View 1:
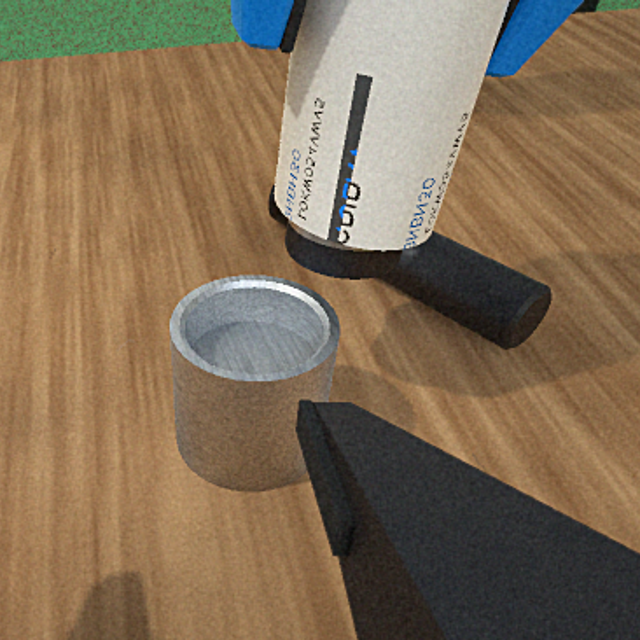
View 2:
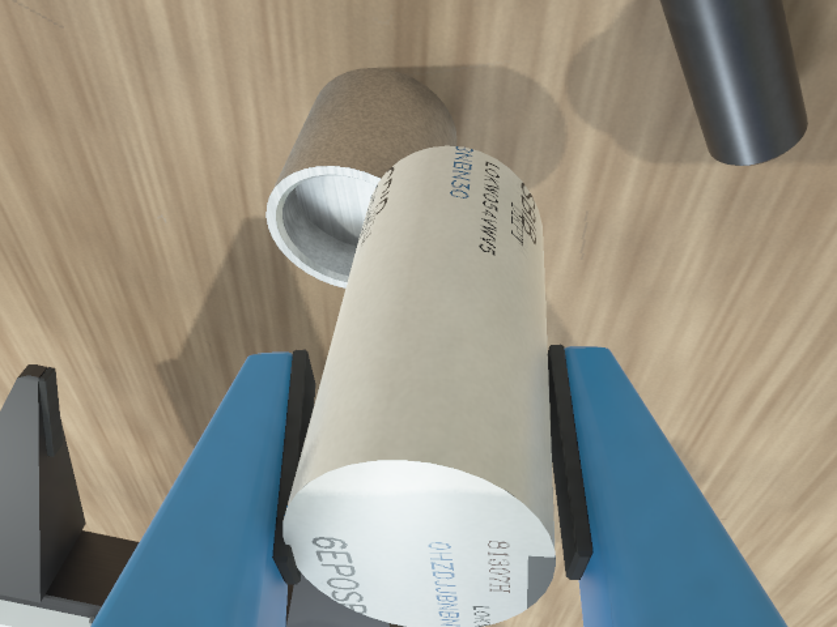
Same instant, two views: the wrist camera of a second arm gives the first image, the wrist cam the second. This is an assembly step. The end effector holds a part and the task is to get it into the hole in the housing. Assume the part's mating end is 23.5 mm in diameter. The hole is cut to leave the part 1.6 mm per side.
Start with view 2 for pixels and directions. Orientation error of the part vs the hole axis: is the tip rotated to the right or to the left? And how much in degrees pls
4° left
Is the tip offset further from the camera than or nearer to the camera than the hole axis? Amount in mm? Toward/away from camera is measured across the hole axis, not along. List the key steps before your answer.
View 2: tip at (457, 204), hole at (347, 233)
View 1: tip at (340, 251), hole at (254, 323)
Let g be the gap along the axis, d the offset away from view 2's camera, and s the offset to the right in view 2
s ≈ 17.7 mm
In view 2 it looks -11.3 mm out along the axis: 0.72 g + 0.69 d - 0.05 s = -11.3
In view 1 it looks 15.3 mm out along the axis: 0.79 g - 0.62 d + 0.02 s = 15.3
Solving: g = 3.9 mm, d = -19.2 mm
So: 19.2 mm nearer
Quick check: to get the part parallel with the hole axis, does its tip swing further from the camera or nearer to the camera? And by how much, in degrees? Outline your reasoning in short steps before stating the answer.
If it were straight, the part would be seen about 42° from end-on
It's seen about 38° from end-on
Its rear end leans 42 - 38 = 4° nearer to the camera, so its tip points further from the camera
So: 4° nearer
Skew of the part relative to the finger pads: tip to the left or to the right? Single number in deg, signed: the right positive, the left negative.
+6
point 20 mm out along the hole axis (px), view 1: (259, 231)
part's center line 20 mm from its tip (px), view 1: (362, 153)
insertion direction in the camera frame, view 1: [0.04, 0.69, 0.72]
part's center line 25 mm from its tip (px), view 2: (446, 305)
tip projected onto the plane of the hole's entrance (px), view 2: (461, 189)
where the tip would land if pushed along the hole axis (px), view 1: (338, 268)
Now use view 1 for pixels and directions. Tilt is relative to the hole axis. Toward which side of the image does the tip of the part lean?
Left
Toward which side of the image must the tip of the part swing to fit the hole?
Right
